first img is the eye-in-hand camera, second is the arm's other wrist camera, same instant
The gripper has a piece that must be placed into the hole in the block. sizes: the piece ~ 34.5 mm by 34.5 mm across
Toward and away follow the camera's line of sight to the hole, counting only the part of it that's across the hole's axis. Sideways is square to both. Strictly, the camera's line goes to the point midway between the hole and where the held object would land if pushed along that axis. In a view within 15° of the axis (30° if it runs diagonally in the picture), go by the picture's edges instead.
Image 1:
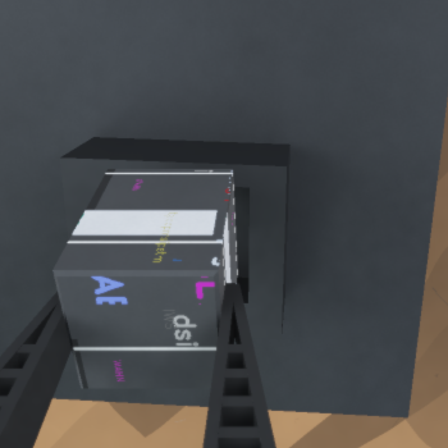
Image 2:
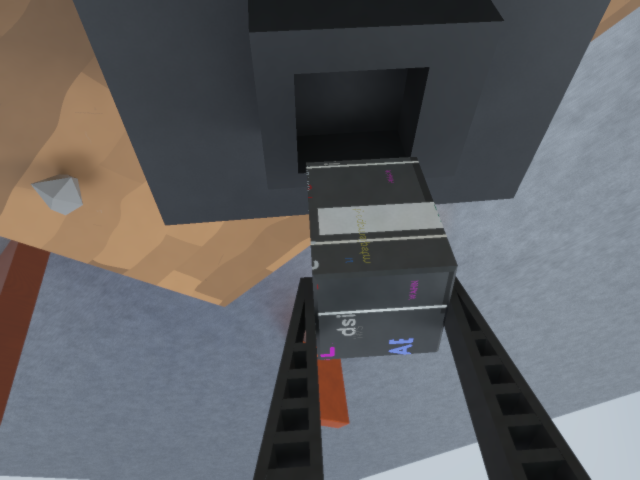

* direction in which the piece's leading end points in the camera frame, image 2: [-0.06, -0.67, 0.74]
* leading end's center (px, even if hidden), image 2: x=359, y=202
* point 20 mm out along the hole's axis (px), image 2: x=367, y=167
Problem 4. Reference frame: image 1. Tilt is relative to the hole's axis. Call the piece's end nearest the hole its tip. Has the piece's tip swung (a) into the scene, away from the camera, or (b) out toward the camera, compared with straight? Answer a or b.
b
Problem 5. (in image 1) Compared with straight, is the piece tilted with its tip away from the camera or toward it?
It's tilted with its tip toward the camera.
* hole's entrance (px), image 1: x=186, y=244
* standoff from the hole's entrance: 20 mm
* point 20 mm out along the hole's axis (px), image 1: x=174, y=269
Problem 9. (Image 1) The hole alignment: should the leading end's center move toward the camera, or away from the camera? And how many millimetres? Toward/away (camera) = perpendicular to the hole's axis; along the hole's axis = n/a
away, 15 mm
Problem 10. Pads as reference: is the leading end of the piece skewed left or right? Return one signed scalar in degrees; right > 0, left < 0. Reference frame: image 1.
0.0
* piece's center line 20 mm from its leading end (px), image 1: x=165, y=259
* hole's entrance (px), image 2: x=357, y=125
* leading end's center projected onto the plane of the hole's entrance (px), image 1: x=189, y=199
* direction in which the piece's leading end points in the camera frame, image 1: [0.00, -0.53, 0.85]
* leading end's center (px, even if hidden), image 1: x=176, y=220
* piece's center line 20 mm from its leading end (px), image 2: x=367, y=241
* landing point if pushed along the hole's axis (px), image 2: x=351, y=160
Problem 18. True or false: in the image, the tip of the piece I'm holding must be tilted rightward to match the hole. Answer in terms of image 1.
True
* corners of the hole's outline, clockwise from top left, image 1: x=121, y=182, x=249, y=187, x=248, y=303, x=129, y=297
